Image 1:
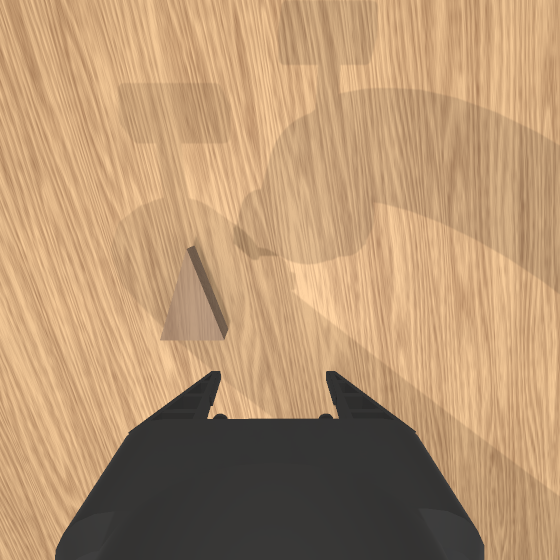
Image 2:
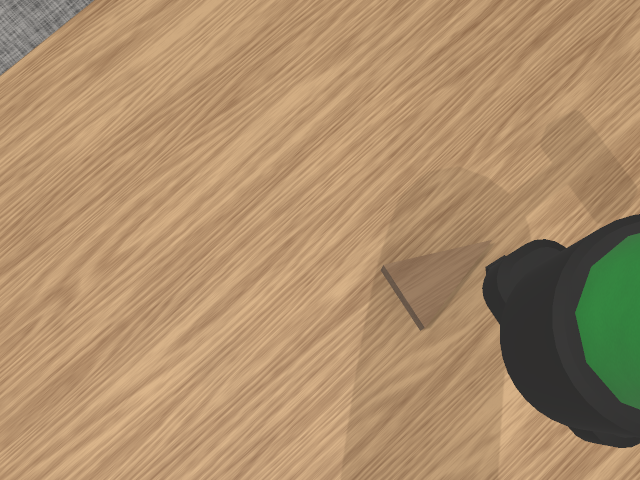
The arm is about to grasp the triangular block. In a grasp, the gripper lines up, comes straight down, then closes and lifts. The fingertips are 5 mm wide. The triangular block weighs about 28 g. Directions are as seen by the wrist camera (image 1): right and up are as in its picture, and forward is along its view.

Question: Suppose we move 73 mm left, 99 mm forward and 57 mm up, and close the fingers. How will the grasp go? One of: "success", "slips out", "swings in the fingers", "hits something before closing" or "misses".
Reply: success

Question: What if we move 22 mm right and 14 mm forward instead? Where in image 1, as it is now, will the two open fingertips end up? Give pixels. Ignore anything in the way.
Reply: (267, 367) and (363, 367)

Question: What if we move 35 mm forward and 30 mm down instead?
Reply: (231, 407) and (317, 407)
